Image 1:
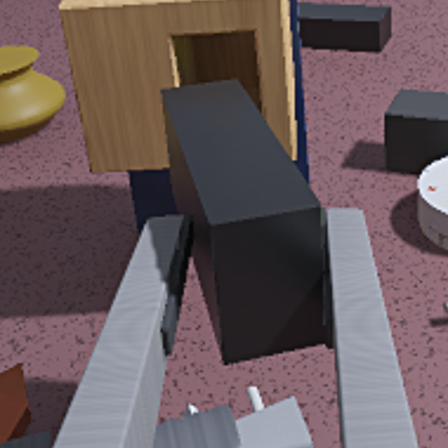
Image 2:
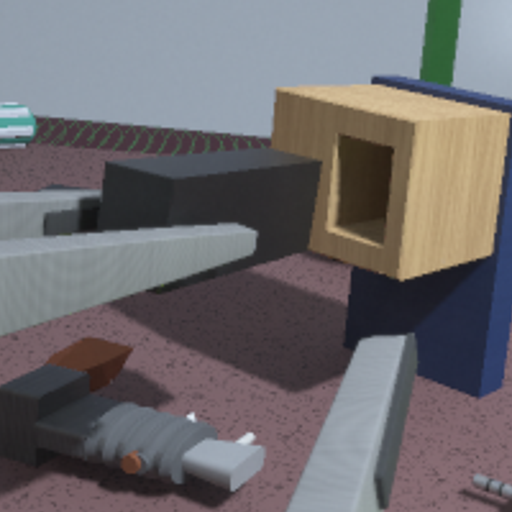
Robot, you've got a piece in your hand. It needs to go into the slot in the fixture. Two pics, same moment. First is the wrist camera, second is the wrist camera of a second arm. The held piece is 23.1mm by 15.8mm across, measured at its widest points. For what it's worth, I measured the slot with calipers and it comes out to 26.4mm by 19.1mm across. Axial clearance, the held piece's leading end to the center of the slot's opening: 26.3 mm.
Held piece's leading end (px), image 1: (204, 135)
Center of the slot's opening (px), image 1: (219, 87)
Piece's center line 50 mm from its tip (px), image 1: (255, 250)
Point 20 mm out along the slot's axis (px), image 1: (211, 124)
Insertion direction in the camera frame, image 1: [0.00, -0.40, 0.91]
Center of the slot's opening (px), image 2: (359, 190)
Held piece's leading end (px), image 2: (287, 198)
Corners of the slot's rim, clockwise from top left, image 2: (337, 135), (392, 149), (381, 245), (328, 228)
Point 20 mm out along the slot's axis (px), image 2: (307, 198)
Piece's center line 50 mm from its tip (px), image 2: (165, 221)
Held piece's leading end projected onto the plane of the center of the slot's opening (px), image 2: (356, 188)
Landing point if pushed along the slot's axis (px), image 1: (214, 86)
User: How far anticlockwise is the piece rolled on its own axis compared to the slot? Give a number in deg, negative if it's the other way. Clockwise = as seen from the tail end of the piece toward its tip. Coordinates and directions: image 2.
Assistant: -1.2
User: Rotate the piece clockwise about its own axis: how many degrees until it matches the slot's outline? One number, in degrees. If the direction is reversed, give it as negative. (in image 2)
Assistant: -1.2
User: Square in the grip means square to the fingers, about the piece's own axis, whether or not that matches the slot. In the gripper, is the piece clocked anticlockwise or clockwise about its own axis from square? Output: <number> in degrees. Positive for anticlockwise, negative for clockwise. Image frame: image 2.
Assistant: 0.6
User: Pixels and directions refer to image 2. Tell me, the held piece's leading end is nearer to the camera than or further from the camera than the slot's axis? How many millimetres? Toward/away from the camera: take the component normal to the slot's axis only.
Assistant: Further, 1 mm
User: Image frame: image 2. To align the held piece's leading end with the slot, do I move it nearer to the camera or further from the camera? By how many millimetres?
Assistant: Nearer, 1 mm
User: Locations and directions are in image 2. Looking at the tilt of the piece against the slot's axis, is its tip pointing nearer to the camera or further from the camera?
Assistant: Further
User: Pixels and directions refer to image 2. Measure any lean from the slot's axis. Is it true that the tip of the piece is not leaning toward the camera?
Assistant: Yes
